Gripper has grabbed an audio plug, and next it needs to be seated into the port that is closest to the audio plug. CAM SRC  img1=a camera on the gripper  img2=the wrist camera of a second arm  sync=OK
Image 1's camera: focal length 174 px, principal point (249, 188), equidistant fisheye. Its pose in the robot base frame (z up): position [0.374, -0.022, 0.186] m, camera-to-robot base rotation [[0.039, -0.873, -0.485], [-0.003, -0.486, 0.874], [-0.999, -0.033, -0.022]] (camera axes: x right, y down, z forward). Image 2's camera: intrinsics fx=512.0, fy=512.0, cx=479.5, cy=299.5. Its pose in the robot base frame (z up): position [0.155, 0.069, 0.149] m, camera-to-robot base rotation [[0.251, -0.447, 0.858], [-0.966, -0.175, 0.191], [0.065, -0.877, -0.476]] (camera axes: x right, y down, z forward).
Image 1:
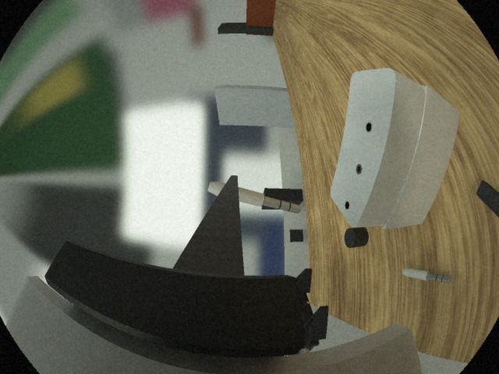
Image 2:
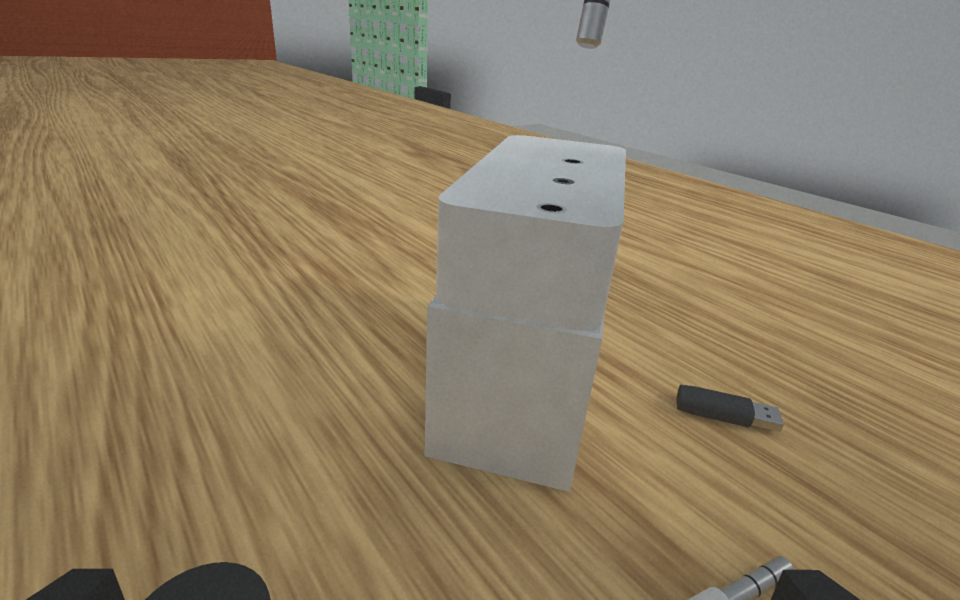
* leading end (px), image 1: (299, 209)
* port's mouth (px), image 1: (347, 205)
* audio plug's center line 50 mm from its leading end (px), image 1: (233, 192)
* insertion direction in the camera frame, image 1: [1.00, 0.03, 0.02]
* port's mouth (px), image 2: (551, 208)
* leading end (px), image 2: (587, 46)
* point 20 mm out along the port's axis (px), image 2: (560, 139)
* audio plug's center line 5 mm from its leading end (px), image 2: (592, 24)
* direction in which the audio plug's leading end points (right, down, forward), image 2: [-0.18, 0.96, 0.22]
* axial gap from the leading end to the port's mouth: 4.36 cm
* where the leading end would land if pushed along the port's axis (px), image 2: (562, 211)
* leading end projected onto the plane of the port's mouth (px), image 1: (348, 209)
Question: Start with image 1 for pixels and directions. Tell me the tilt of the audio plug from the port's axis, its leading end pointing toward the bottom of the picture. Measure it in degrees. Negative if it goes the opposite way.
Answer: +12
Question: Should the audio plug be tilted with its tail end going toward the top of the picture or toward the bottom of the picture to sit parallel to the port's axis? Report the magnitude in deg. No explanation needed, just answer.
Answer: down, 12 degrees
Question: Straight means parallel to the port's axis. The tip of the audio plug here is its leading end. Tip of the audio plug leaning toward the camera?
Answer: No
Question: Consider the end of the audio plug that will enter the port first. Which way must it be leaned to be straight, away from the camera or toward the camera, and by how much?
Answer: Toward the camera, 12°
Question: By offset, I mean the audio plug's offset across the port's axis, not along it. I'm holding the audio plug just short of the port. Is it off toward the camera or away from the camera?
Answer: It's off toward the camera.
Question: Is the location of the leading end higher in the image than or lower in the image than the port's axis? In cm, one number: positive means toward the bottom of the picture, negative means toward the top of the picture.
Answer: +0.34
